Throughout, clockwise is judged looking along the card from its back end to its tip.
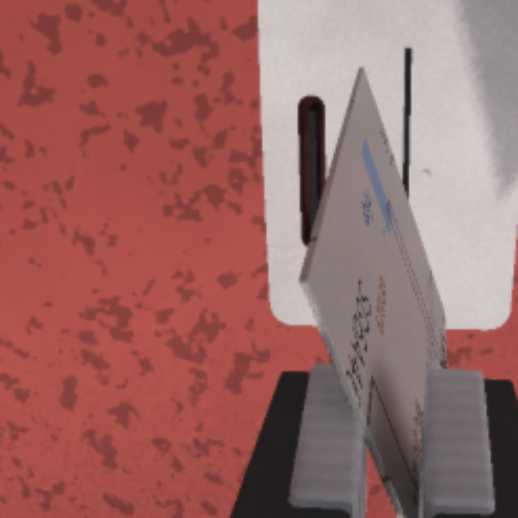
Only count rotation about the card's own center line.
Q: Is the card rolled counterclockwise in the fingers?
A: Yes
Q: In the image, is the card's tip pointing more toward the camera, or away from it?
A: Away
